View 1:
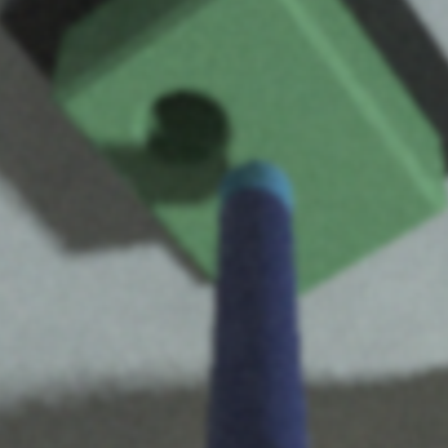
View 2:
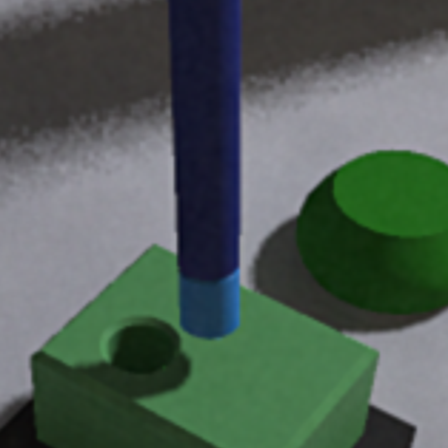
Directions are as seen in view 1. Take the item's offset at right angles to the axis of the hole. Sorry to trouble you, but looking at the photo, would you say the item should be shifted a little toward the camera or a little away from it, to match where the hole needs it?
toward

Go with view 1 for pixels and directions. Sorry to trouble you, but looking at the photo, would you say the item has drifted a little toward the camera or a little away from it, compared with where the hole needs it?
away

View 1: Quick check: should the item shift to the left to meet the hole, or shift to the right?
It should shift to the left.

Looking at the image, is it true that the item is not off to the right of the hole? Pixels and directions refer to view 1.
No

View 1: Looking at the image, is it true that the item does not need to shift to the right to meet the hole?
Yes

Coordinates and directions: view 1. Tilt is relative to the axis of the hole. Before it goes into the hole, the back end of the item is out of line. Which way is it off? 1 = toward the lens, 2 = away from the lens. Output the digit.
1
